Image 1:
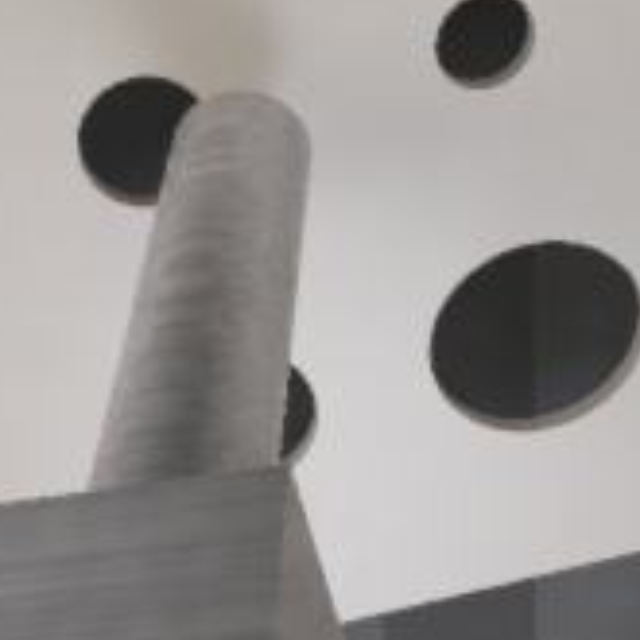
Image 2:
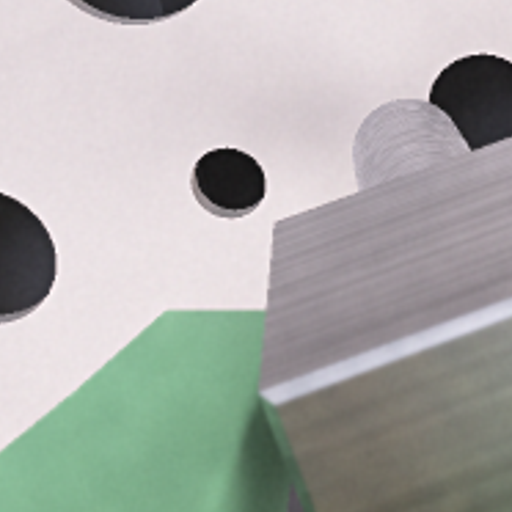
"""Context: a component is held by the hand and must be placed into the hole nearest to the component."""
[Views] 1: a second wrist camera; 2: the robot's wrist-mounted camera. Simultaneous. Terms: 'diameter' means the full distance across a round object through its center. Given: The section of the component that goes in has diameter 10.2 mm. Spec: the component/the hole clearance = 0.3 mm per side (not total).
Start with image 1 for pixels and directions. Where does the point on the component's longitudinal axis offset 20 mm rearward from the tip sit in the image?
(213,311)
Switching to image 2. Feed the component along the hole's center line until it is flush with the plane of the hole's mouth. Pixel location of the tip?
(413,126)
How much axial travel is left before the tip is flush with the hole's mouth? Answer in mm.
7.6 mm
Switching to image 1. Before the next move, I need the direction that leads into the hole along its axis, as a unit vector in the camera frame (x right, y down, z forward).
[0.00, -0.54, 0.84]
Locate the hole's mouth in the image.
(145,143)
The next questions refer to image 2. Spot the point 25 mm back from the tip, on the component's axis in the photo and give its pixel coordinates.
(433,217)
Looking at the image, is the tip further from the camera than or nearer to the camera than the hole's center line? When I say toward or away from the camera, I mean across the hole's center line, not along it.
further
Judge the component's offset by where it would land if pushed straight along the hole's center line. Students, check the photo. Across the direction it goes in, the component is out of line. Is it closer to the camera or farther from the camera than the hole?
Farther
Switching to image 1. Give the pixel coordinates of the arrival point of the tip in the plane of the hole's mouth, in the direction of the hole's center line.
(233,118)
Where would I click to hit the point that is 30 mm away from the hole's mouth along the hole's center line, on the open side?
(159,318)
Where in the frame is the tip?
(241,153)
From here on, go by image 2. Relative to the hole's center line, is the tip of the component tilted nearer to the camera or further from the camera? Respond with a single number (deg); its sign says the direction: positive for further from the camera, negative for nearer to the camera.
10
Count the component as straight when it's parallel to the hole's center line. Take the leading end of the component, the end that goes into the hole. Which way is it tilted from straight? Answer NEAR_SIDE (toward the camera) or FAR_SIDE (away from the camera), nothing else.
FAR_SIDE
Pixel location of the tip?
(407,152)
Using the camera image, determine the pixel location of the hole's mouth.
(482,106)
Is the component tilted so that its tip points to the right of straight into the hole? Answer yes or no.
no
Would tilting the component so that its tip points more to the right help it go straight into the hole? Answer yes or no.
yes
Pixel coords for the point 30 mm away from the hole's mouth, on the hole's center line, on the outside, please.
(471,228)
